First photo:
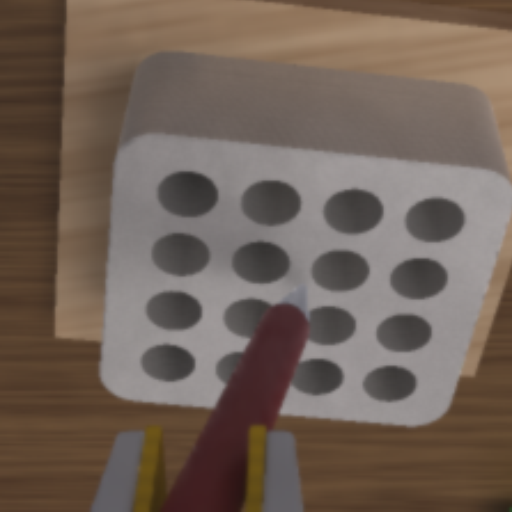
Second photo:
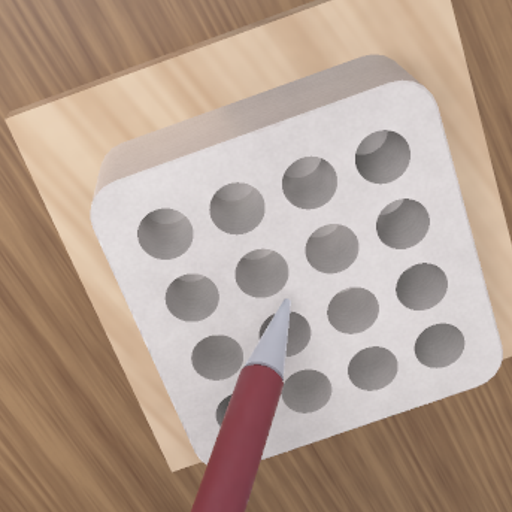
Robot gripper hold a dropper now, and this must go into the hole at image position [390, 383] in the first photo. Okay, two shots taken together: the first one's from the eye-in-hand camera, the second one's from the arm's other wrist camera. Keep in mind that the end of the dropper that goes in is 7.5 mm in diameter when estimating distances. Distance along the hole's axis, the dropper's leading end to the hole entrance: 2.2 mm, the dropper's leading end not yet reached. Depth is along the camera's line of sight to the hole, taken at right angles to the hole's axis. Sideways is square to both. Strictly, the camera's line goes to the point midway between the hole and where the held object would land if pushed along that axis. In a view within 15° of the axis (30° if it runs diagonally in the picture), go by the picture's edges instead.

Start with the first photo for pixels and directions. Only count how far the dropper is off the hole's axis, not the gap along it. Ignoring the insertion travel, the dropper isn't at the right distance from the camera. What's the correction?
Move it farther from the camera.
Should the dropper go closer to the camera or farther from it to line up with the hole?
Farther
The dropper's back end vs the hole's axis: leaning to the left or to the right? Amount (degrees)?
left, 7 deg
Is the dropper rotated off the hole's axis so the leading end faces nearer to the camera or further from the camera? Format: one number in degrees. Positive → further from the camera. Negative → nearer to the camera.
28
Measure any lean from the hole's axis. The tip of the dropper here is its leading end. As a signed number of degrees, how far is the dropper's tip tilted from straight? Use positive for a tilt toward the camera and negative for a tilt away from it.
-28°
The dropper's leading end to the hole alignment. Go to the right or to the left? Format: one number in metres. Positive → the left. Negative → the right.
-0.0151
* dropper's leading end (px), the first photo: (303,287)
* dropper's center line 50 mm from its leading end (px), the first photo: (244,415)
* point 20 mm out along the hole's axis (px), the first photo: (398,479)
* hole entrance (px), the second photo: (382,157)
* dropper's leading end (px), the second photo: (287,301)
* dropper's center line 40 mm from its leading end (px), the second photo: (227,481)
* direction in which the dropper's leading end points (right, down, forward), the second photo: [0.27, -0.66, 0.70]
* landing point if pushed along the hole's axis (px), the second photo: (285,296)
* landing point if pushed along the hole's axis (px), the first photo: (303,278)
